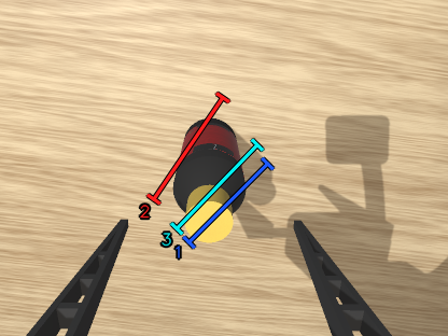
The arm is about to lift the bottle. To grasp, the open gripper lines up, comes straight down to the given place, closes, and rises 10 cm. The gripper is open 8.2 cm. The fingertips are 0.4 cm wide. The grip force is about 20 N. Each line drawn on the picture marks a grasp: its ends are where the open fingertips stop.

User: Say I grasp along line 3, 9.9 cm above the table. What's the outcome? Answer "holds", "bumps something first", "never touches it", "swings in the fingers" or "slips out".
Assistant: holds
